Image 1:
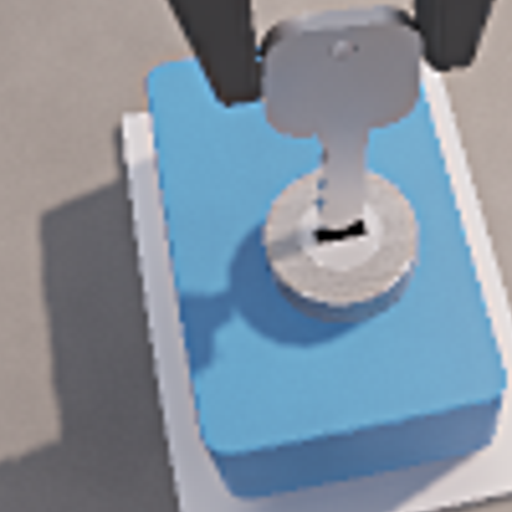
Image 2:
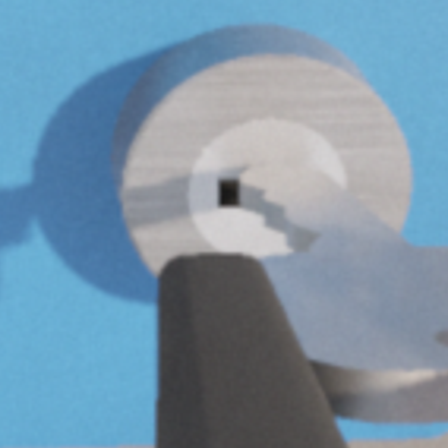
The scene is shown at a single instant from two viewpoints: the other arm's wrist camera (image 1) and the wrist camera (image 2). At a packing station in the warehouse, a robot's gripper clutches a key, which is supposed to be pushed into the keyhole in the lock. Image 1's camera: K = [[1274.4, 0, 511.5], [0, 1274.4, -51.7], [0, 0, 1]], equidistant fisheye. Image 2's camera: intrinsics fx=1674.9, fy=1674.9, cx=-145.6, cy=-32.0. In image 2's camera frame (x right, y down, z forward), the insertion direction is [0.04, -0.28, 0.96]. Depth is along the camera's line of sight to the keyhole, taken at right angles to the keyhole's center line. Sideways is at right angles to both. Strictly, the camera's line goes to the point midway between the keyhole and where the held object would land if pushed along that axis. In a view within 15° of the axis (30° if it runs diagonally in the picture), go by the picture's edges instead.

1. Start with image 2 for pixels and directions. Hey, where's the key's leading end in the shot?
(267, 177)
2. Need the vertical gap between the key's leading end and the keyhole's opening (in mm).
0.4
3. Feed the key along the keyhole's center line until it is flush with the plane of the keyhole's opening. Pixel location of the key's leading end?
(267, 175)
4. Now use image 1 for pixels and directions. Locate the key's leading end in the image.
(338, 223)
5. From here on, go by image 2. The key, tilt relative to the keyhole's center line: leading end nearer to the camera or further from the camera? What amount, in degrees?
5 degrees further
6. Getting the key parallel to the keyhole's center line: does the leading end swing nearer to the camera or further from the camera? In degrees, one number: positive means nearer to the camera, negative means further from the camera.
5
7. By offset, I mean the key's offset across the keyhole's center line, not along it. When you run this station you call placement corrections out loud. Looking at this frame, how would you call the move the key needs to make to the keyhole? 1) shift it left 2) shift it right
1
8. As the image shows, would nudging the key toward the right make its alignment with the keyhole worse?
Yes
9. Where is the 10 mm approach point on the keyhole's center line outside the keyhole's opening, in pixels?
(289, 238)
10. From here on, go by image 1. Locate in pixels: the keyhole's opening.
(340, 232)
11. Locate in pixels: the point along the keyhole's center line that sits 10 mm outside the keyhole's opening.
(337, 206)
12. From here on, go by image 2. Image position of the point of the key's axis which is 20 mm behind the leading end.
(336, 242)
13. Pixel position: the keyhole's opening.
(266, 191)
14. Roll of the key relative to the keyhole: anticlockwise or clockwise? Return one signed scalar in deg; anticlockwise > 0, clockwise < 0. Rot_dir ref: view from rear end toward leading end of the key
-1
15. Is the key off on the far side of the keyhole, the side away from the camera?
No
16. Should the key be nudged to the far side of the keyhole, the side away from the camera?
Yes
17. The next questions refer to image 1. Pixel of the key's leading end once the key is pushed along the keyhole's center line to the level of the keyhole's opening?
(338, 224)
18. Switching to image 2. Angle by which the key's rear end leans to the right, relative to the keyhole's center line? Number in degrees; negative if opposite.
8
